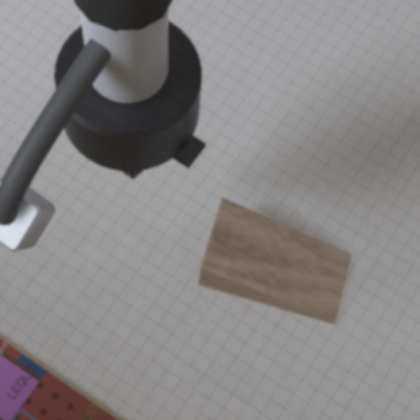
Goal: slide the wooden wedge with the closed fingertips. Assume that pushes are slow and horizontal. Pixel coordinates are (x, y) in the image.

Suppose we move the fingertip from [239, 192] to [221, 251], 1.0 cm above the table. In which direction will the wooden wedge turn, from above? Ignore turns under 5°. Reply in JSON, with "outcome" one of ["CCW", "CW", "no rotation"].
{"outcome": "CCW"}

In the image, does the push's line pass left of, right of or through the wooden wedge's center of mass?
Left of it

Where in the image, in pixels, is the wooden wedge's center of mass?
[257, 258]

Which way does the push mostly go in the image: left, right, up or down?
down
